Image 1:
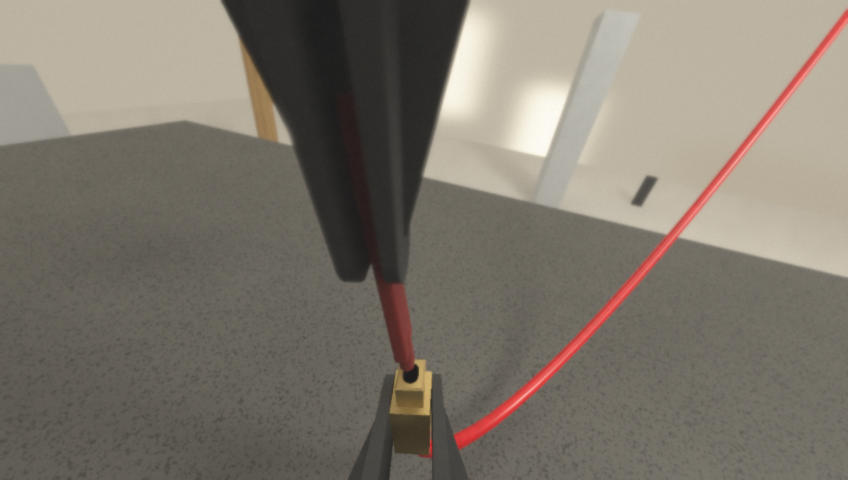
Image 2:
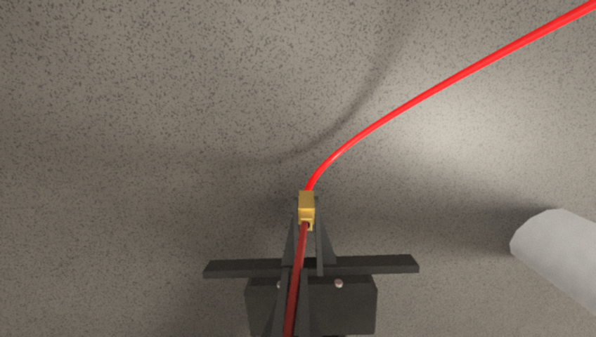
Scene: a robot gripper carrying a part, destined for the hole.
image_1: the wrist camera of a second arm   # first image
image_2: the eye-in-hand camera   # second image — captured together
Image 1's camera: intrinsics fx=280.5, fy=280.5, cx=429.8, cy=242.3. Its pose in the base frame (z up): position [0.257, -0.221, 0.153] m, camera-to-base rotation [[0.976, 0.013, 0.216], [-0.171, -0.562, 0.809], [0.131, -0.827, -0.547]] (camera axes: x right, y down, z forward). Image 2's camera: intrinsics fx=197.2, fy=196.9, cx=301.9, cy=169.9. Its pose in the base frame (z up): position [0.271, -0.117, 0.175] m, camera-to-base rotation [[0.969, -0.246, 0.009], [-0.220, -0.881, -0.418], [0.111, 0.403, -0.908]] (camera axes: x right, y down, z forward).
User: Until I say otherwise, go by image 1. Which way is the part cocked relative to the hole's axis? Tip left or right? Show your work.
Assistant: Tip at (407, 362)
50 mm back along its center line: (358, 128)
If it were straight, that would be at (392, 127)
The difference has a component of 34.0 px left
At about 7.68 px/mm, that's 34.0 / 7.68 = 4.4 mm
Its back end leans asin(4.4 / 50) = 5° that way, so its tip points right
Answer: Right

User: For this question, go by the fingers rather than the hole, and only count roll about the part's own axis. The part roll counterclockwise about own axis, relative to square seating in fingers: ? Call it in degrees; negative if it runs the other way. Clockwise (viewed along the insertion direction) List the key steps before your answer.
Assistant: Across its tip, its midline runs from (400, 362) to (414, 362)
Square in the fingers, that would run from (400, 362) to (414, 362)
So it's rolled about 0°
Answer: 0

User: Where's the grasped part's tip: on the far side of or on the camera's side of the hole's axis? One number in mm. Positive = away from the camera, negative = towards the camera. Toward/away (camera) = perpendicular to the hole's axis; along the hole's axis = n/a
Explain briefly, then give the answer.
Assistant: Image 1: tip at (407, 362), hole at (410, 372)
Image 2: tip at (304, 224), hole at (306, 225)
Let g be the gap along the axis, d the offset away from image 1's camera, and s the offset to the right in image 1
s ≈ -0.6 mm
In image 1 it looks 2.3 mm out along the axis: 0.54 g + 0.84 d + 0.01 s = 2.3
In image 2 it looks -0.4 mm out along the axis: 0.63 g - 0.77 d - 0.12 s = -0.4
Solving: g = 1.5 mm, d = 1.8 mm
Answer: +1.8

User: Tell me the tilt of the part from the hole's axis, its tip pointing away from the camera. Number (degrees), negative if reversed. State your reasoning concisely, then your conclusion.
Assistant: If it were straight, the part would be seen about 35° from end-on
It's seen about 36° from end-on
Its back end leans 36 - 35 = 1° away from the camera, so its tip points towards the camera
Answer: -1

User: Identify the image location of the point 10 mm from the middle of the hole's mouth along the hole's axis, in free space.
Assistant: (409, 344)

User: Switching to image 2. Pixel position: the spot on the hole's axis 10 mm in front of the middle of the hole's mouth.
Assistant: (306, 238)

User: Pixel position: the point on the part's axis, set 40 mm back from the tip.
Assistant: (292, 303)

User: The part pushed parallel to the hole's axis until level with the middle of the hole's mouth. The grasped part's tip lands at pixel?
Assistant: (304, 222)

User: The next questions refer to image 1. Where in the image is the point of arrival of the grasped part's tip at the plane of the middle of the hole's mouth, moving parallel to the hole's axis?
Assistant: (407, 366)
